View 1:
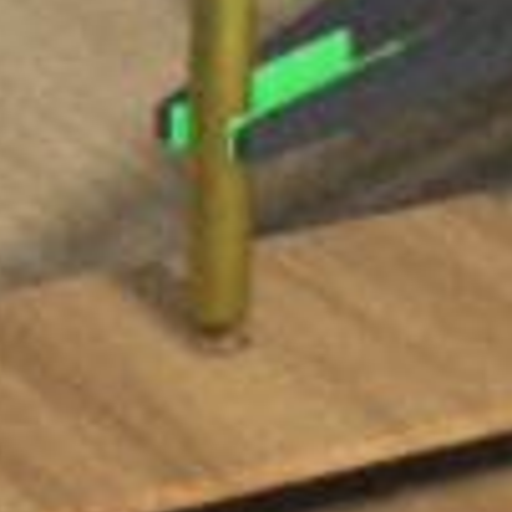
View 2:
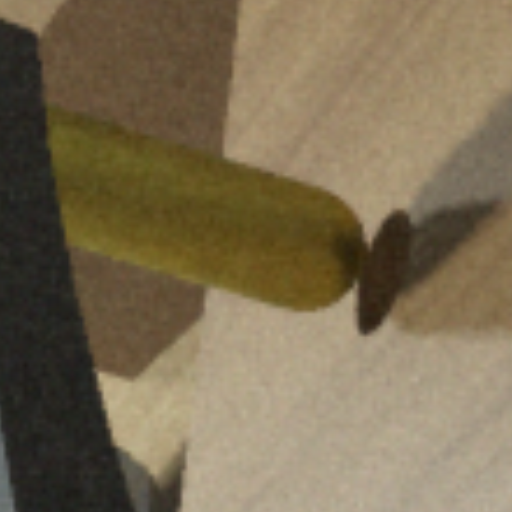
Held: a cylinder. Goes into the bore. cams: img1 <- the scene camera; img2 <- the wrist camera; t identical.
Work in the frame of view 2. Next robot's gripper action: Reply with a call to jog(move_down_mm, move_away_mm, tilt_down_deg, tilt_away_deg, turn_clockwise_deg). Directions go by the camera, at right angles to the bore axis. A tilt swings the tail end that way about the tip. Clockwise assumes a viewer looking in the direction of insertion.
jog(-0.1, 0.1, 0, 0, 0)
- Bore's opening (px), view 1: [217, 342]
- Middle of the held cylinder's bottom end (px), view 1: [218, 330]
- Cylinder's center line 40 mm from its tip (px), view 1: [221, 47]
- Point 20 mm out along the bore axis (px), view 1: [218, 202]
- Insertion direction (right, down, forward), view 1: [-0.06, 0.95, 0.31]
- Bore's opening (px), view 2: [382, 271]
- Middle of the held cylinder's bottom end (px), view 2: [359, 265]
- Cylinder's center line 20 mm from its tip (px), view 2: [83, 181]
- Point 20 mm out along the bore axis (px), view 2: [107, 185]
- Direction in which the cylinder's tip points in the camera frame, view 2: [0.94, 0.29, 0.17]
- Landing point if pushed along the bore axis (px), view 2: [382, 273]
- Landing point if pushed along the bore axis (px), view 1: [218, 342]
